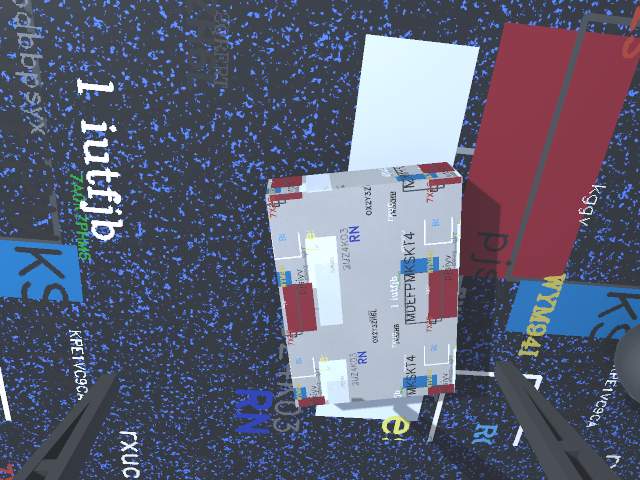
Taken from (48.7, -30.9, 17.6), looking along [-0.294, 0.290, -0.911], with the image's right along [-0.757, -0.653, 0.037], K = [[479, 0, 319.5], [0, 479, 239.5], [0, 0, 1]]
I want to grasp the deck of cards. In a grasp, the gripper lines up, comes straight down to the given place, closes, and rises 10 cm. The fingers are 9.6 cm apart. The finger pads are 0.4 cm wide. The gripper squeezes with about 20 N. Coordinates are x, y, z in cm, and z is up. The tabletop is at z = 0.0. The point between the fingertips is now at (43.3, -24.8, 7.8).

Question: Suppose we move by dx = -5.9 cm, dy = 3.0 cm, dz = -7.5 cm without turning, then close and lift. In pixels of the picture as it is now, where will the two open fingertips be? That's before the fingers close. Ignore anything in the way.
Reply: (256, 374) and (468, 367)

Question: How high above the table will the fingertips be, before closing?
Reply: 0.4 cm

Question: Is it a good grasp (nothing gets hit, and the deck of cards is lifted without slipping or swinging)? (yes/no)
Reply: yes

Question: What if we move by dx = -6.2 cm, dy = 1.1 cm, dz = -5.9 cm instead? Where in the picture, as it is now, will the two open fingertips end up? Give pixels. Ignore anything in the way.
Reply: (288, 373) and (519, 366)

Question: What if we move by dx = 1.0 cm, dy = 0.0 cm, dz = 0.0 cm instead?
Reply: (84, 360) and (470, 349)
